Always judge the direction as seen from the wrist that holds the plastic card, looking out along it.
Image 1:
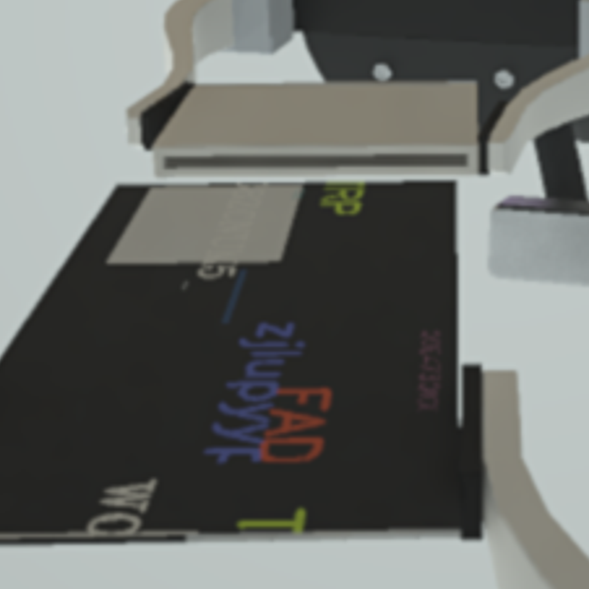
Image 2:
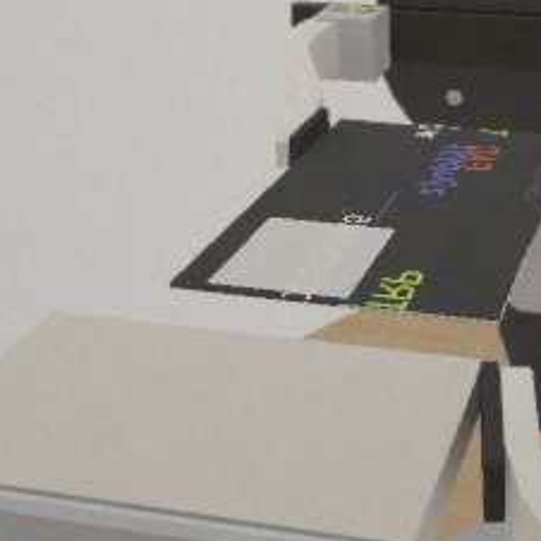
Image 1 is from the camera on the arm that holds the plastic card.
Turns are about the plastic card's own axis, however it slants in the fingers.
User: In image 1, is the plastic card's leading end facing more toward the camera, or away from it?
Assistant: Away
